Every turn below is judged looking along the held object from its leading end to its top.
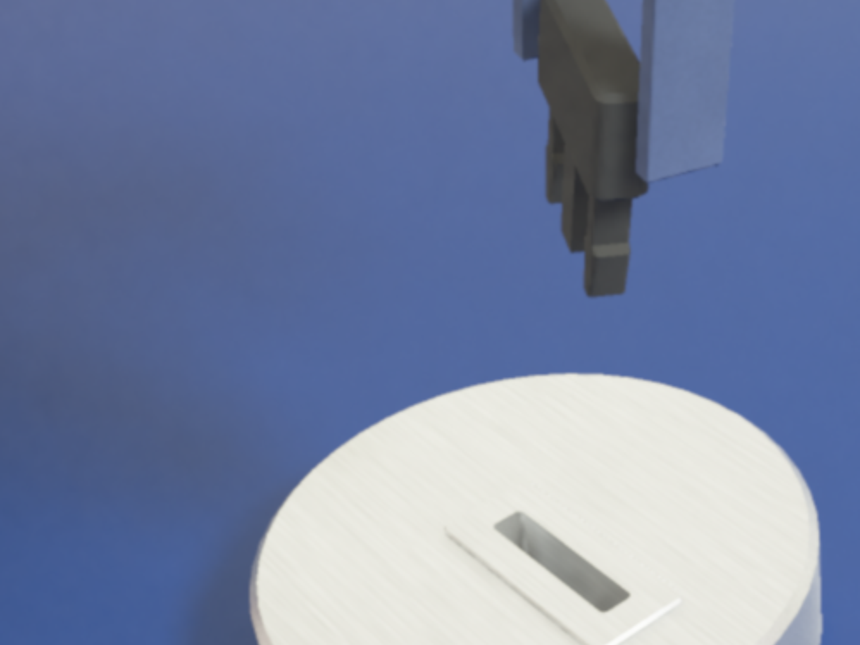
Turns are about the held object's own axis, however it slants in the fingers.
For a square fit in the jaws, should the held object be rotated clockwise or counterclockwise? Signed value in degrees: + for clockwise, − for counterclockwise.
+13.4
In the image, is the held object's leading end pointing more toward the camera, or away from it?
away
